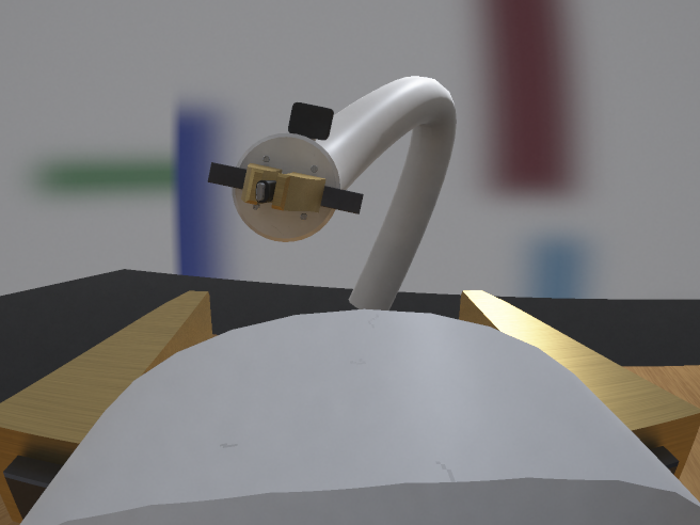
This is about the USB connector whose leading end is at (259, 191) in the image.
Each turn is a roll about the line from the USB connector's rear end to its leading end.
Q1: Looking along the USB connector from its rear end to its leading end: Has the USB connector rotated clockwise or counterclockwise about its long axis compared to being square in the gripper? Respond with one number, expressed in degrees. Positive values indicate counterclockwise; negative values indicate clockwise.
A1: -7.7
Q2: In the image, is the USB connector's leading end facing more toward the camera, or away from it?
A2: toward
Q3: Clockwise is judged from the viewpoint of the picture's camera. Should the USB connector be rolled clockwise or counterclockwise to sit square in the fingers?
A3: clockwise
